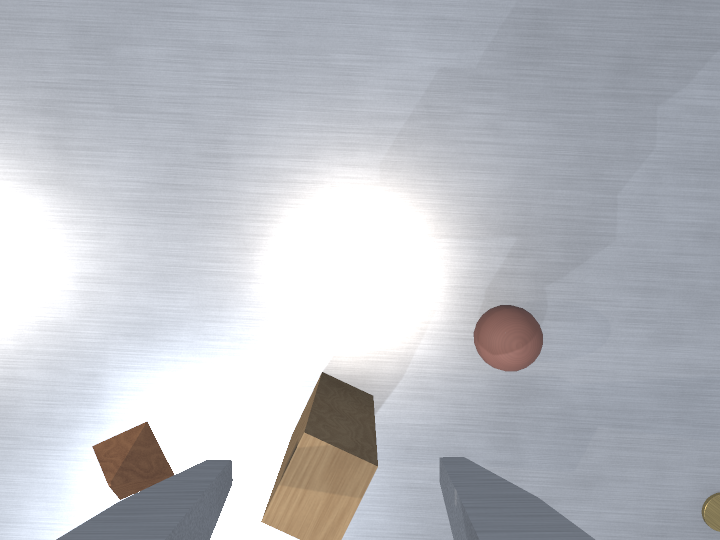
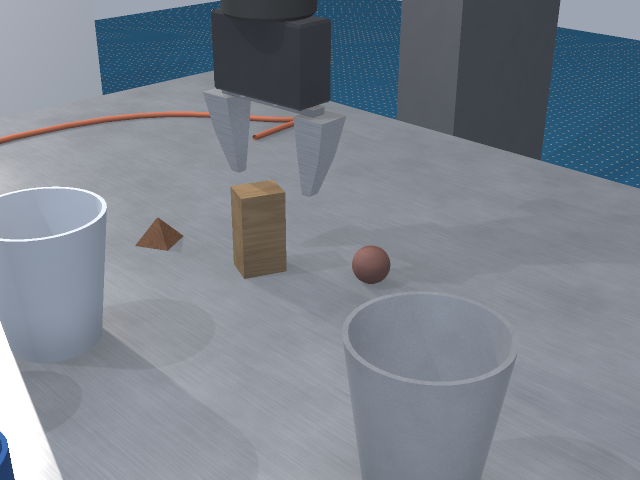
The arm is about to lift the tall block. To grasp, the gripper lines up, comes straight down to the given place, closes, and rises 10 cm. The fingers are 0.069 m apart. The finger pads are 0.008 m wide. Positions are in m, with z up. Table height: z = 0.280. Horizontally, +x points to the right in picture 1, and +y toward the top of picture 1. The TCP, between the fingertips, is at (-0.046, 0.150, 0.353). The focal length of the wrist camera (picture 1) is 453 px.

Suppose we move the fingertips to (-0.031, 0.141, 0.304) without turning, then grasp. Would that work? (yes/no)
no

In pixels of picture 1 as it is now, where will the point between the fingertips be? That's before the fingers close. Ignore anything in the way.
(377, 434)

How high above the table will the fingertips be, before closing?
0.024 m

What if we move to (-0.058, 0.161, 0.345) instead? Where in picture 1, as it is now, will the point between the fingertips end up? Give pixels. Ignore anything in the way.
(304, 430)

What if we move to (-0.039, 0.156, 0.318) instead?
(357, 412)
